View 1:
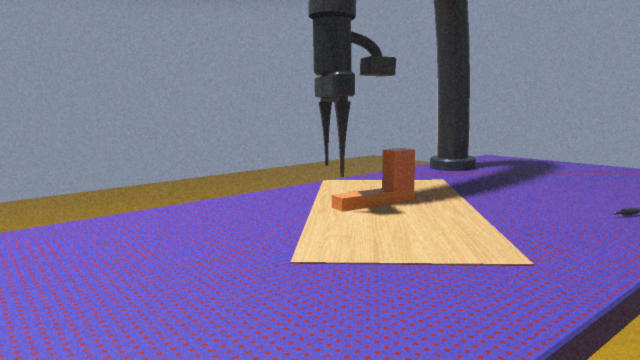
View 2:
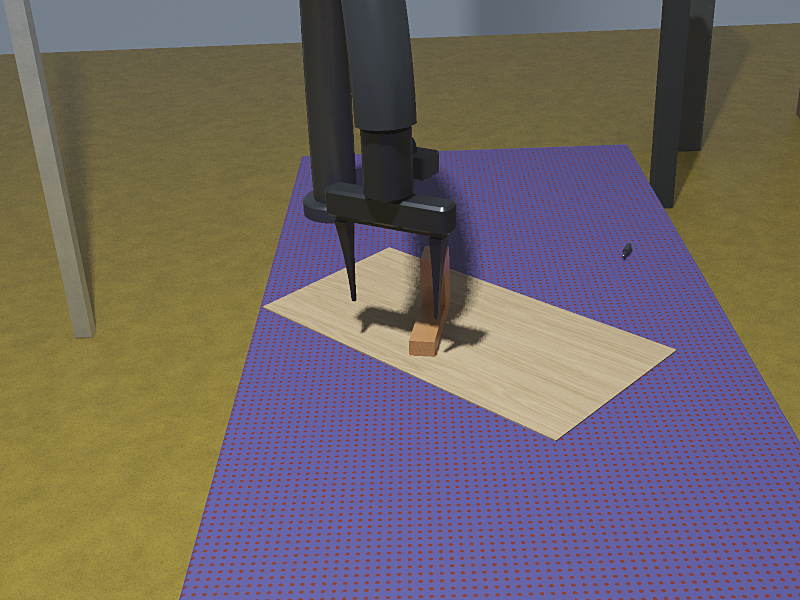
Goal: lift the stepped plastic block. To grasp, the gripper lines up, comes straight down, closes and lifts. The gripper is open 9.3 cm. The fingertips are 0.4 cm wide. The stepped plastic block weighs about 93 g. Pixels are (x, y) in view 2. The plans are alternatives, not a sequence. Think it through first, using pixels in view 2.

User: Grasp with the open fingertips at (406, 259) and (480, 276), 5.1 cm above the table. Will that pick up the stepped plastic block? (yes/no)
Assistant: Way in: clear.
The fingers overlap it by 2.0 cm from their tips.
Width at the pads: 3.1 cm
Once gripped, the pads press on it about 15° from head-on.
Weight: about 93 g
Center of mass: (432, 299), 3.0 cm horizontally from the middle of where it's gripped
The pads can hold that.
Answer: yes

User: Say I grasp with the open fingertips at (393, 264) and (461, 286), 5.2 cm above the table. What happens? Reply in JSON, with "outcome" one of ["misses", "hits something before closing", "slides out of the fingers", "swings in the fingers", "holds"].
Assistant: Way in: clear.
The fingers overlap it by 1.9 cm from their tips.
They meet a corner or a slope.
That's too steep for friction to hold.
Answer: {"outcome": "slides out of the fingers"}

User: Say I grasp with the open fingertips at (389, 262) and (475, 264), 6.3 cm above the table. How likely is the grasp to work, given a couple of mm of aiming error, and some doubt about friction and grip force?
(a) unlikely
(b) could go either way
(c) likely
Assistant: Way in: clear.
The fingers overlap it by 0.8 cm from their tips.
Width at the pads: 2.6 cm
Once gripped, the pads press on it head-on.
Weight: about 93 g
Center of mass: (432, 299), 1.2 cm horizontally from the middle of where it's gripped
The pads can hold that.
Answer: c

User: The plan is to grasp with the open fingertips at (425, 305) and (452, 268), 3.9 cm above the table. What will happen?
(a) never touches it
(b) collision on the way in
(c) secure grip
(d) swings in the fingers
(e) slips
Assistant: Way in: clear.
The fingers overlap it by 3.2 cm from their tips.
Width at the pads: 3.5 cm
Once gripped, the pads press on it about 5° from head-on.
Weight: about 93 g
Center of mass: (432, 299), 2.8 cm horizontally from the middle of where it's gripped
The pads can hold that.
Answer: c

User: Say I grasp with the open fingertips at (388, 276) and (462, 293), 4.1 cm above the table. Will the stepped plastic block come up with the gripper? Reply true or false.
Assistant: Way in: clear.
The fingers overlap it by 3.0 cm from their tips.
They meet a corner or a slope.
That's too steep for friction to hold.
Answer: false

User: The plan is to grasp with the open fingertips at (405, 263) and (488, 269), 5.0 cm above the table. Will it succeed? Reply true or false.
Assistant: Way in: clear.
The fingers overlap it by 2.1 cm from their tips.
Width at the pads: 2.9 cm
Once gripped, the pads press on it head-on.
Weight: about 93 g
Center of mass: (432, 299), 3.3 cm horizontally from the middle of where it's gripped
The pads can hold that.
Answer: true

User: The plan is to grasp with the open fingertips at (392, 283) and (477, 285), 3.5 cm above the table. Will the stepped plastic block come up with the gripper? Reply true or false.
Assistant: Way in: clear.
The fingers overlap it by 3.6 cm from their tips.
Width at the pads: 2.5 cm
Once gripped, the pads press on it head-on.
Weight: about 93 g
Center of mass: (432, 299), 1.7 cm horizontally from the middle of where it's gripped
The pads can hold that.
Answer: true

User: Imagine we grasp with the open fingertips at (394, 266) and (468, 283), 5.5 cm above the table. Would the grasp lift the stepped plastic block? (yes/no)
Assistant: Way in: clear.
The fingers overlap it by 1.7 cm from their tips.
They only catch its edge, so the first finger pushes it aside.
Answer: no
